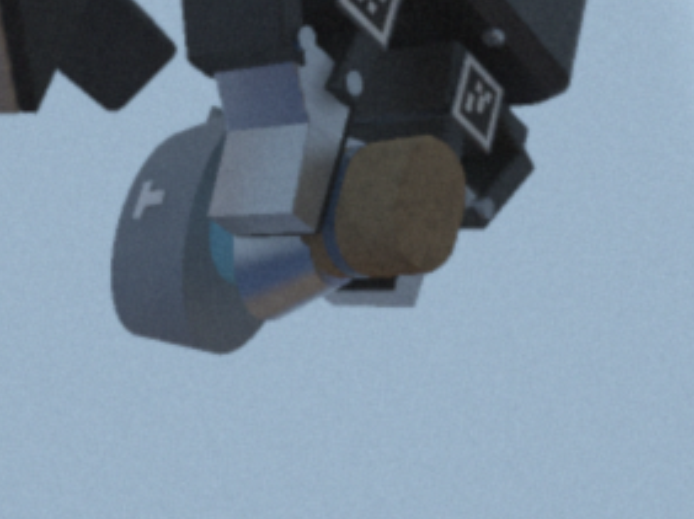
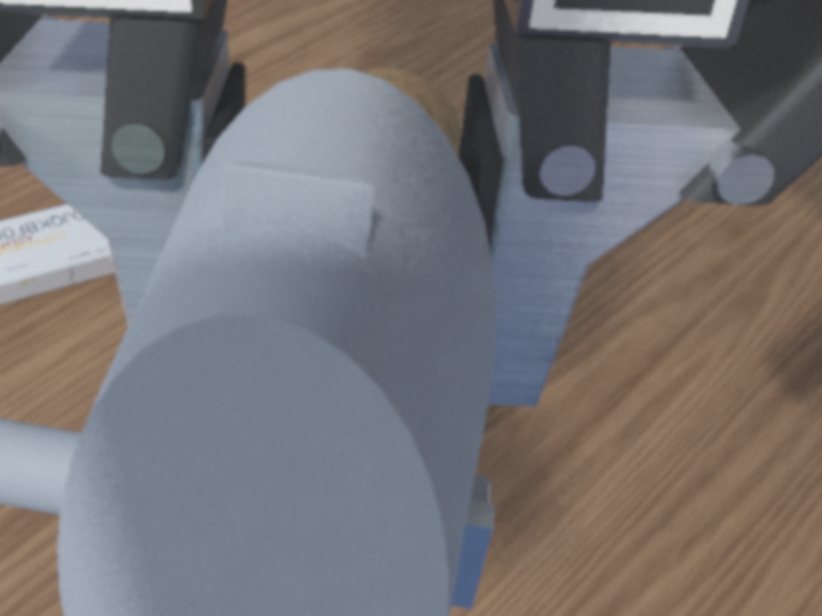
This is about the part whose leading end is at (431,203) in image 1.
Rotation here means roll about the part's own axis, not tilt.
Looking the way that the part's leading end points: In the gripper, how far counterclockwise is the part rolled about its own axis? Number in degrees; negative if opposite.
-3
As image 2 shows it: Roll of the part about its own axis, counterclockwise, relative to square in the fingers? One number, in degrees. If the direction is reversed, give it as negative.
-3
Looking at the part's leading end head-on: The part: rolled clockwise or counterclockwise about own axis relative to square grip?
Counterclockwise
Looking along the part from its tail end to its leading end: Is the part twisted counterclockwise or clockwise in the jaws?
Clockwise
